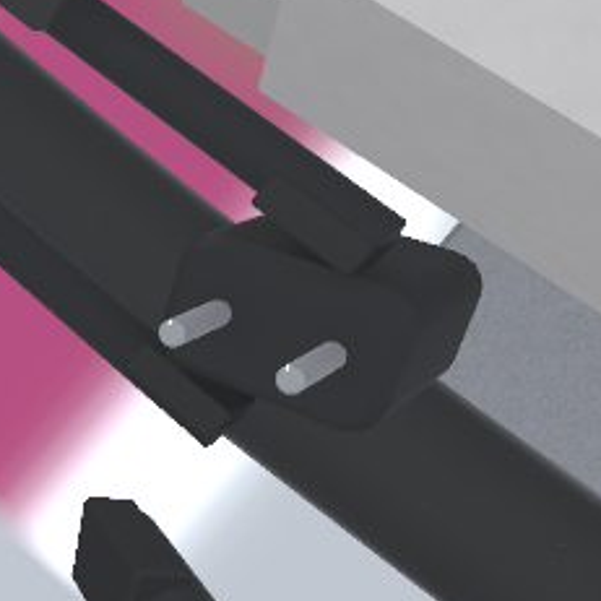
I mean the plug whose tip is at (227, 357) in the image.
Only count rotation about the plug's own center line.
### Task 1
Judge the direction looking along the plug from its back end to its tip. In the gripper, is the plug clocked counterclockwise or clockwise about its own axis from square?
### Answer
clockwise
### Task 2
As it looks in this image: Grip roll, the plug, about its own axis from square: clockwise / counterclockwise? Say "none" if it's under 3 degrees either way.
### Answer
counterclockwise
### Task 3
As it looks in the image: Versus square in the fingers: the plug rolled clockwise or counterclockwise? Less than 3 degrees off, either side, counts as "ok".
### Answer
counterclockwise
